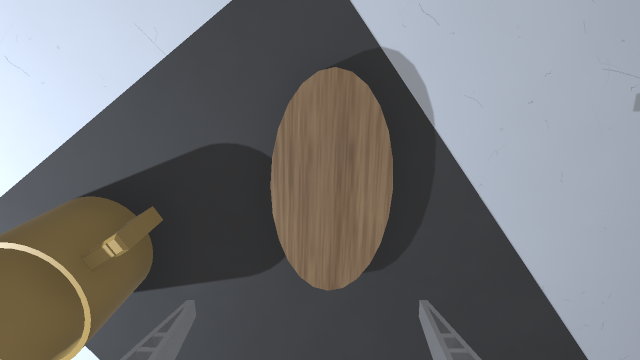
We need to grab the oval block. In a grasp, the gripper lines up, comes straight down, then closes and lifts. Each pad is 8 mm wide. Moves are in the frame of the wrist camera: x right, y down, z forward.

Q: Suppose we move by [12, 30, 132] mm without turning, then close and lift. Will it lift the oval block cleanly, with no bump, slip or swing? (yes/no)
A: no

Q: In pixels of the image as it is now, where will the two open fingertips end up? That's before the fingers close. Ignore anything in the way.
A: [267, 290] and [390, 290]

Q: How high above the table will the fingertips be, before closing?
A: 12 mm

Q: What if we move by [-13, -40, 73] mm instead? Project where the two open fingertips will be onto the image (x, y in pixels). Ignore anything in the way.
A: [213, 203] and [367, 202]

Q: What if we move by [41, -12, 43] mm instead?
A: [298, 258] and [476, 257]

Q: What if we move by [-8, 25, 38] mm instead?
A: [203, 331] and [384, 331]

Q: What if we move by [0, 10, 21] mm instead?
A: [209, 315] and [407, 315]

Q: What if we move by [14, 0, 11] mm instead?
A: [233, 299] and [443, 299]

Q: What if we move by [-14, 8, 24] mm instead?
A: [182, 308] and [376, 309]

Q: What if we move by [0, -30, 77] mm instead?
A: [235, 218] and [387, 218]

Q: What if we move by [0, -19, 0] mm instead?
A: [195, 262] and [419, 262]
